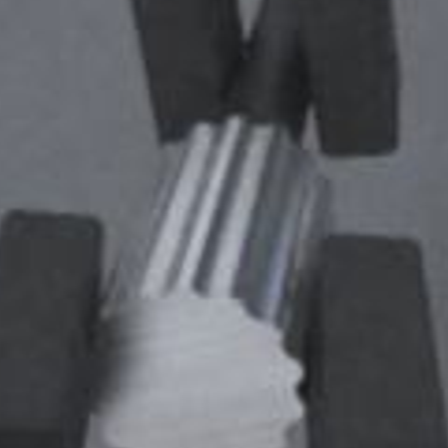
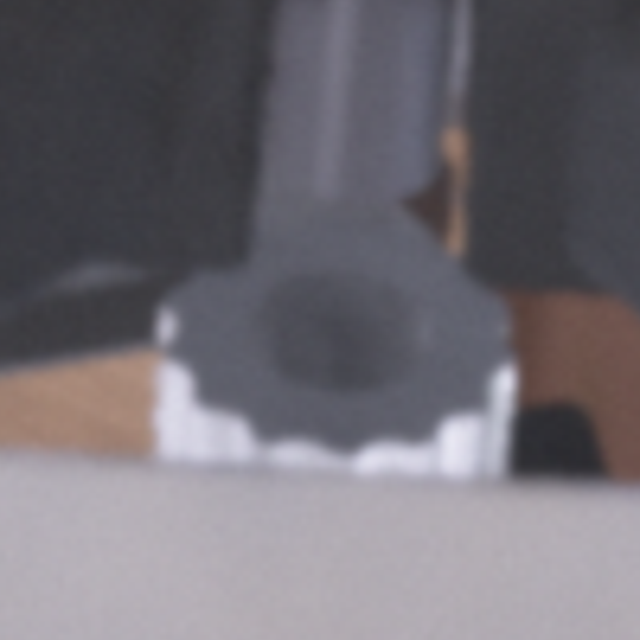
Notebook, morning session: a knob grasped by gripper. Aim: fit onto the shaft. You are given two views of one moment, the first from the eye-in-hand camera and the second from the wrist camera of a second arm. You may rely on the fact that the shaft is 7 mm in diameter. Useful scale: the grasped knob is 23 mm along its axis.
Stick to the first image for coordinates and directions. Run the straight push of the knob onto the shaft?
Yes. It's lined up and straight, so guide it straight on.
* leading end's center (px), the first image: [241, 202]
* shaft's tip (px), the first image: [255, 150]
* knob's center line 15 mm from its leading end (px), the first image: [210, 313]
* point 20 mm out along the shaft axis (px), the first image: [218, 285]
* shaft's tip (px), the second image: [356, 146]
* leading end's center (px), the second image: [338, 329]
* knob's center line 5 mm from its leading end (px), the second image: [328, 431]
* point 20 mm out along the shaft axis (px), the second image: [316, 558]
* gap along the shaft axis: 8.6 mm
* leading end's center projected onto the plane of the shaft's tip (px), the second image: [356, 147]
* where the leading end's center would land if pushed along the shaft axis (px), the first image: [256, 149]
